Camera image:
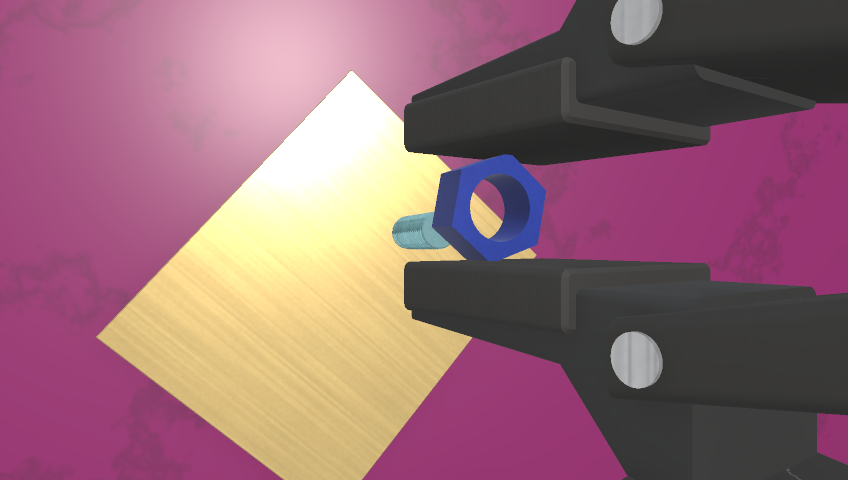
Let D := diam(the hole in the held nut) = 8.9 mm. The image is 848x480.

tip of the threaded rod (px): (439, 230)
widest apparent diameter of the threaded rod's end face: 37 px
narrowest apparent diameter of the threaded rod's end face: 34 px
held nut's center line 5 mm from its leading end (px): (493, 208)
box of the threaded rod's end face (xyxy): [422, 211, 456, 248]
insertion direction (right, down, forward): [-0.34, 0.01, 0.94]
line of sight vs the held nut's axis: 27 deg
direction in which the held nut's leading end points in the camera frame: [-0.38, 0.00, 0.92]
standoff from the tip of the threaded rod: 41.0 mm
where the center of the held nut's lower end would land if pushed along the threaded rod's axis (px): (392, 221)
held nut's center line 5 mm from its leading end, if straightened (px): (492, 207)
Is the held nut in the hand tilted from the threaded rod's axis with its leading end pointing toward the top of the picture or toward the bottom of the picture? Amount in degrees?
1 deg up
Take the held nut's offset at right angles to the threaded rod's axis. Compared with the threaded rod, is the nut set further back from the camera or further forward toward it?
Further forward
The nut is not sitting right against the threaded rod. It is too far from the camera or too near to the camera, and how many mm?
Too near to the camera, by 10.0 mm.
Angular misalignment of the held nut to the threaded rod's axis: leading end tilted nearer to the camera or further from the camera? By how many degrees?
3 deg nearer
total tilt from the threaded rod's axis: 3 deg
